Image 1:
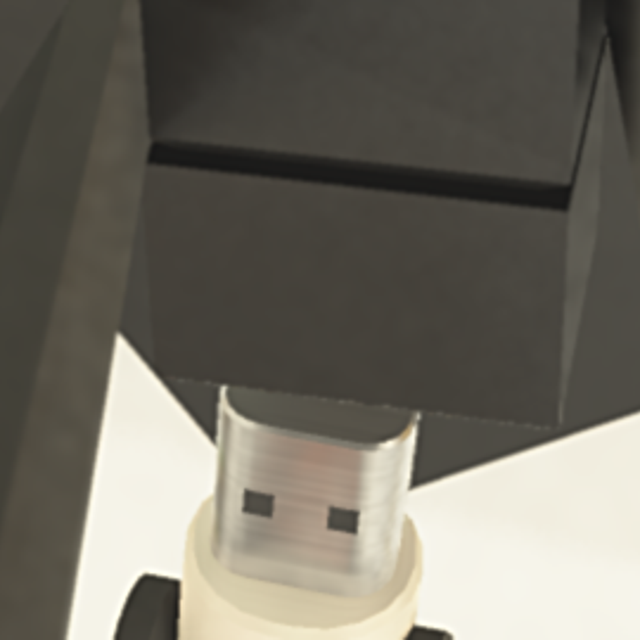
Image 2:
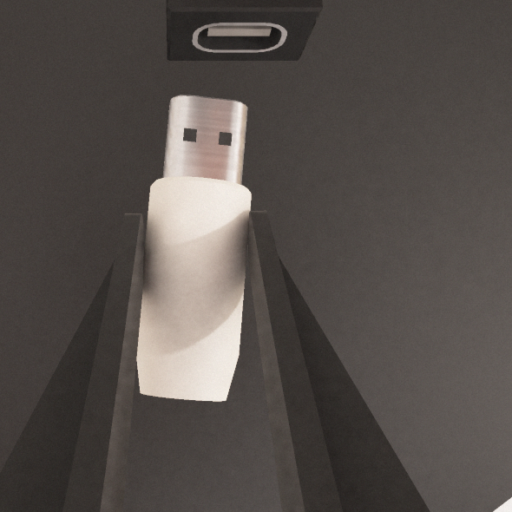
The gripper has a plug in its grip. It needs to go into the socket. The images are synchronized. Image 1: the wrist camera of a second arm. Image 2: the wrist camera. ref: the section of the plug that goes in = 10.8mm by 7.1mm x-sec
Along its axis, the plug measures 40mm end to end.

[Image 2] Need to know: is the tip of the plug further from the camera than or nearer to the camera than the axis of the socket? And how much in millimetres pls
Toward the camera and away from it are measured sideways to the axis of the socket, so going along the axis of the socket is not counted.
Further, 2.4 mm
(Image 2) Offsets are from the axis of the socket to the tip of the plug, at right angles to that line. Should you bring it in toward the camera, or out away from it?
In toward the camera
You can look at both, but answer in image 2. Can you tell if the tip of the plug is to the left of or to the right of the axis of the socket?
Left
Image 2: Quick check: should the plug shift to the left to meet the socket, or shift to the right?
It should shift to the right.
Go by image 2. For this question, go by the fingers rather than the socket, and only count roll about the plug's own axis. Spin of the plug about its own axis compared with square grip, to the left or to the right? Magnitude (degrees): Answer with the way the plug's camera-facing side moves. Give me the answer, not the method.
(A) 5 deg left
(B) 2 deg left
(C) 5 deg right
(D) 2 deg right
C
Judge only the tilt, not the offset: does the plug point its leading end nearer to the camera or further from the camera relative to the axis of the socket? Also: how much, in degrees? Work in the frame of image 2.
Nearer, 1 deg
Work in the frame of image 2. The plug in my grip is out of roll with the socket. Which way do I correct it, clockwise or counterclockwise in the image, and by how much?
Counterclockwise, by 2°.
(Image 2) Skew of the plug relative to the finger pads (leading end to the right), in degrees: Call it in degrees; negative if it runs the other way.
6
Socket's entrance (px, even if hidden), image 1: [387, 306]
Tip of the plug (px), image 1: [321, 392]
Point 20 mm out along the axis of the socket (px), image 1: [388, 595]
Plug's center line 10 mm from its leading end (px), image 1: [307, 522]
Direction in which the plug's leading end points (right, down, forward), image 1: [0.10, -0.86, -0.50]
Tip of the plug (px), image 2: [208, 105]
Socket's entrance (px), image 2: [239, 38]
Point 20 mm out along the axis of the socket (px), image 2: [244, 179]
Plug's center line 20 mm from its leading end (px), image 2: [196, 247]
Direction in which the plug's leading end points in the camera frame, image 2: [0.09, -0.99, 0.12]
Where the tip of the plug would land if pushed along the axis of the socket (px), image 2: [207, 46]
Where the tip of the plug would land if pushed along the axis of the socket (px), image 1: [318, 264]
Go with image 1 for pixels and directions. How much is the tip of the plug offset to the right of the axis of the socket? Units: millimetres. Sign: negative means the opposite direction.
-3.5
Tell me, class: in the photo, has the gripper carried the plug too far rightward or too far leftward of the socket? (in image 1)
It has carried it too far leftward.
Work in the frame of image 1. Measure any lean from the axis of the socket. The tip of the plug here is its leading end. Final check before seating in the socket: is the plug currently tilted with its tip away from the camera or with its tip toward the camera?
It is tilted with its tip 3° toward the camera.
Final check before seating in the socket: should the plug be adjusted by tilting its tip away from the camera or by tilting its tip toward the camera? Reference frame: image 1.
It should be adjusted by tilting its tip 3° away from the camera.
